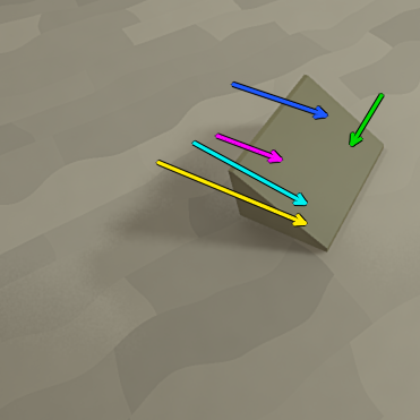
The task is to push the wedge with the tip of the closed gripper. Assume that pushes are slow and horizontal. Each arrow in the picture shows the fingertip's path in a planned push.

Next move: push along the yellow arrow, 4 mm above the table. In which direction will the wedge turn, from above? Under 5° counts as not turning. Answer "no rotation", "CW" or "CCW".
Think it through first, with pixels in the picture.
The push goes from (158, 162) to (304, 223).
In the picture, it goes mostly right.
The center of mass is at (303, 160). Projected to the push's height, it's at (304, 169).
The push's line passes below the center of mass.
Pushing right, below the center of mass, turns it counterclockwise.
Answer: CCW
